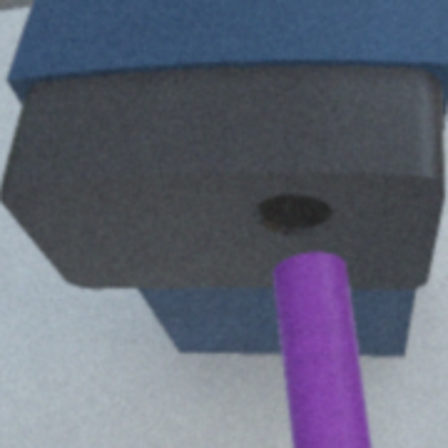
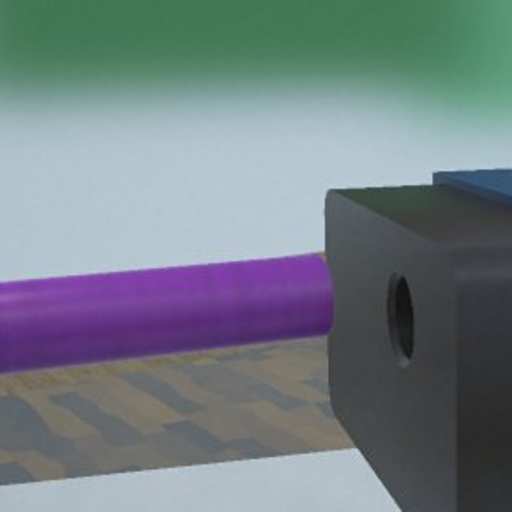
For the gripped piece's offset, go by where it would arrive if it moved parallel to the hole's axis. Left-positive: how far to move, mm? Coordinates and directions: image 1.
2.9 mm
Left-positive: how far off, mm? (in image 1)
-2.9 mm
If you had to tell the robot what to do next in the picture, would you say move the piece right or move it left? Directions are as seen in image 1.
I'd say move it left.
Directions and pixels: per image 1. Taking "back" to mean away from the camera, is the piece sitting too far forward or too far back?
too far forward
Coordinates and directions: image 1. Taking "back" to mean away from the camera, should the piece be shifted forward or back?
back
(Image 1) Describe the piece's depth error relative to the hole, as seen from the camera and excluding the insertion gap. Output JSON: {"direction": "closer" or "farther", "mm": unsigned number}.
{"direction": "closer", "mm": 5.4}
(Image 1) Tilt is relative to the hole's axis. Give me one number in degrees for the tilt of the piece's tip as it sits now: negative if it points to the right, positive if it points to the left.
+9.1°
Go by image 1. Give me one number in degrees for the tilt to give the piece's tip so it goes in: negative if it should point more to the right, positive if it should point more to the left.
-9.1°
